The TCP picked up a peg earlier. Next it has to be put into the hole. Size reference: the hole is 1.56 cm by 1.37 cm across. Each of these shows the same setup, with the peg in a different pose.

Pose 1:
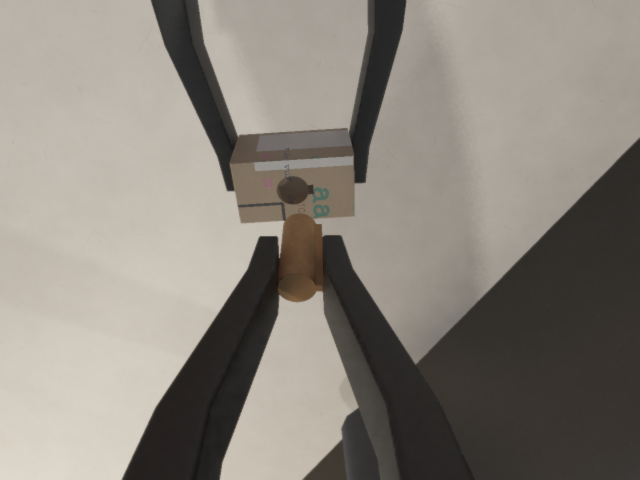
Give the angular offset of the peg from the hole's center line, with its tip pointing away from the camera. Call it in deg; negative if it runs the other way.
-2
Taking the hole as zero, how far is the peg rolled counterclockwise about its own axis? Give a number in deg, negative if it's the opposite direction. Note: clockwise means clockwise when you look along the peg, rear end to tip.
-4
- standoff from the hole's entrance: 28.2 mm

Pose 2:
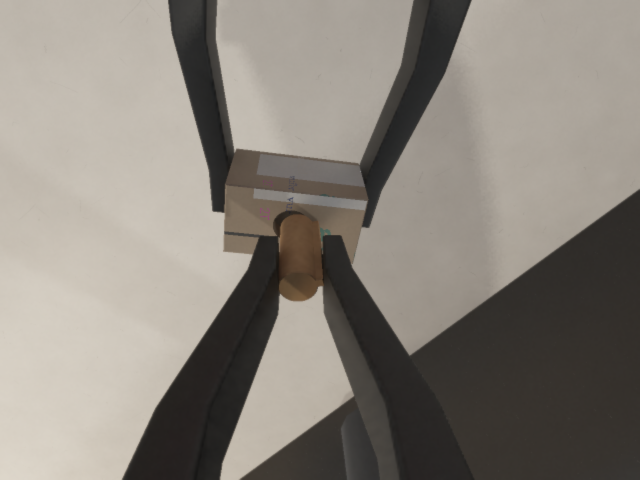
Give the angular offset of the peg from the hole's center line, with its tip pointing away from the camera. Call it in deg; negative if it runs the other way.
0
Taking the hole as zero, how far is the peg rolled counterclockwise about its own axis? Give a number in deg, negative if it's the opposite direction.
20
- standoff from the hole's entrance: 0.2 mm

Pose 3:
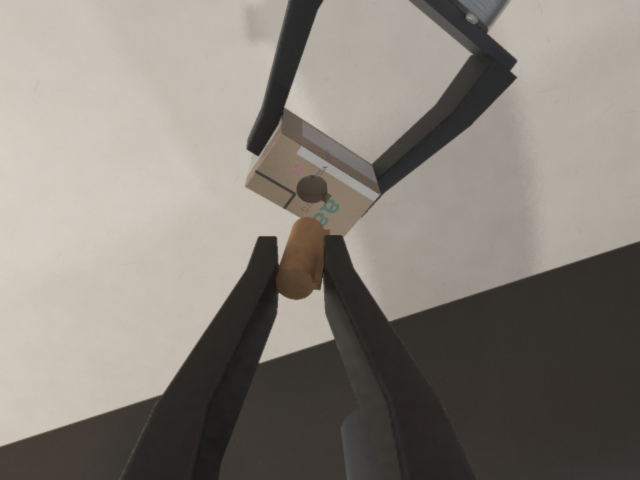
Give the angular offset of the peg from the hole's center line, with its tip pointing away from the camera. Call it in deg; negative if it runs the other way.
4
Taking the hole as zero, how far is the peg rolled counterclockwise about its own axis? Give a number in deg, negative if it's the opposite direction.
33
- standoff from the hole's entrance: 29.8 mm

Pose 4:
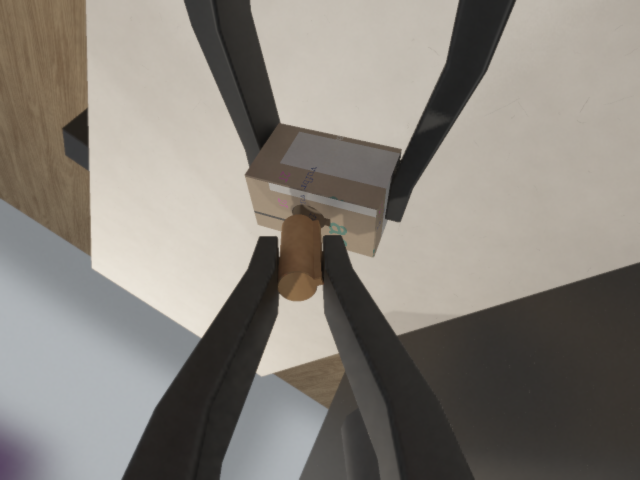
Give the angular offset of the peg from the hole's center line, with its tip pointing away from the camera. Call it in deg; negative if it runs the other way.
27
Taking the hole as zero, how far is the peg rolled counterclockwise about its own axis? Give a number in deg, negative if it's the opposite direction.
16
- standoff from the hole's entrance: 6.0 mm

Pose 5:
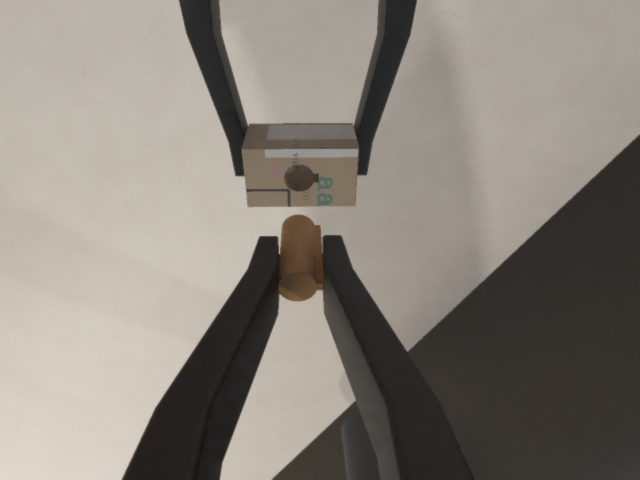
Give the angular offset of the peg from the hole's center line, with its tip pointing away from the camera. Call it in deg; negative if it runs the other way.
0
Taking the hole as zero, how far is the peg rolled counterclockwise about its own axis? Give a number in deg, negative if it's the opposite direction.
0
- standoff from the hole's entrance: 41.1 mm

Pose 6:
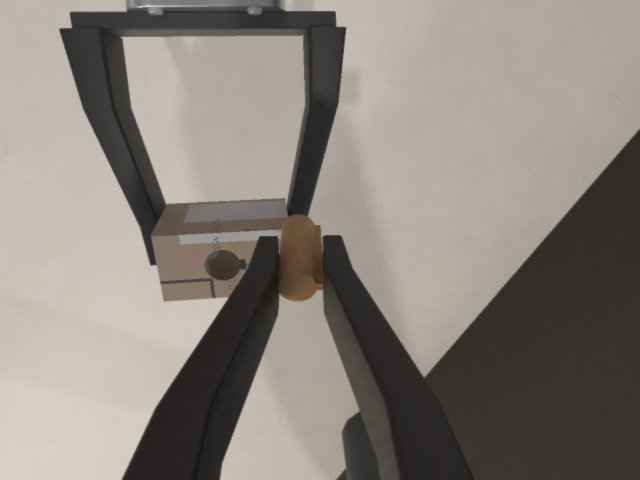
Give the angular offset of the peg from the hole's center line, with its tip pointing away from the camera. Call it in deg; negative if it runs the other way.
-8
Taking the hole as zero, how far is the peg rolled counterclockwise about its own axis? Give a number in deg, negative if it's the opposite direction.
0
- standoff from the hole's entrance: 3.4 mm

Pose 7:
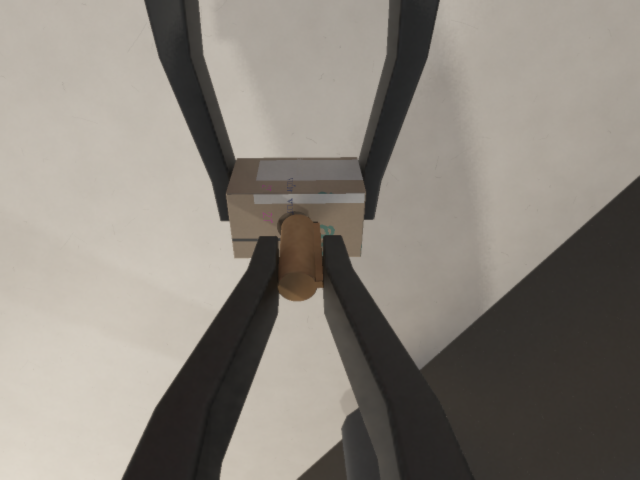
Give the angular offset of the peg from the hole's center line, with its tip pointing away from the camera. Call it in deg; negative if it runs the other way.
0
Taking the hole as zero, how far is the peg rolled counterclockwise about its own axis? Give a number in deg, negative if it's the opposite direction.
7
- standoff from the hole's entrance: 3.8 mm

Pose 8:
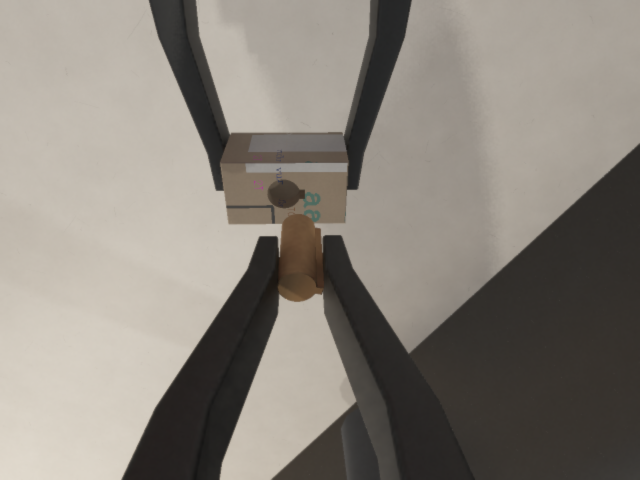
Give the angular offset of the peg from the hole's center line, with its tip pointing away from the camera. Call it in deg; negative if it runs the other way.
0
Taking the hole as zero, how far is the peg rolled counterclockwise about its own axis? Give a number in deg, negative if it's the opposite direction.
-13
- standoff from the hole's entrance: 23.6 mm
